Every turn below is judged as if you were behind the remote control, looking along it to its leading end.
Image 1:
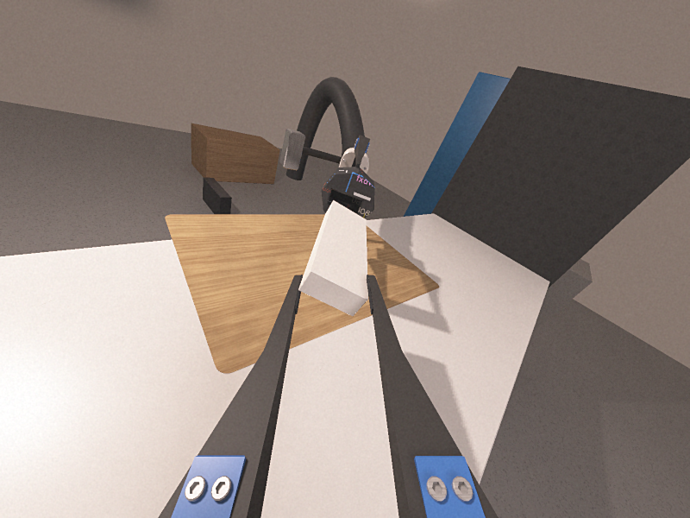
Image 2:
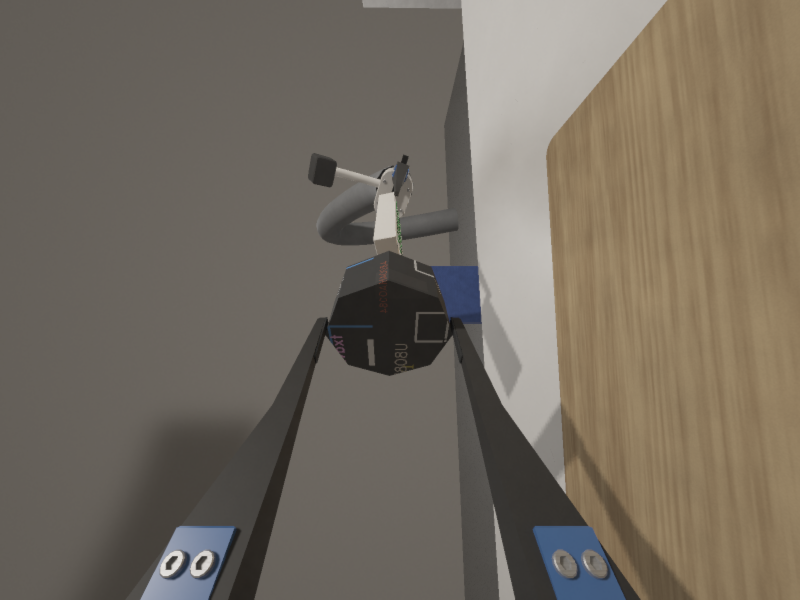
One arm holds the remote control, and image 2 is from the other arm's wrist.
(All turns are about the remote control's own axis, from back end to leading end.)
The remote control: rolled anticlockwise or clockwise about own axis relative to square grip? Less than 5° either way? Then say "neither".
clockwise
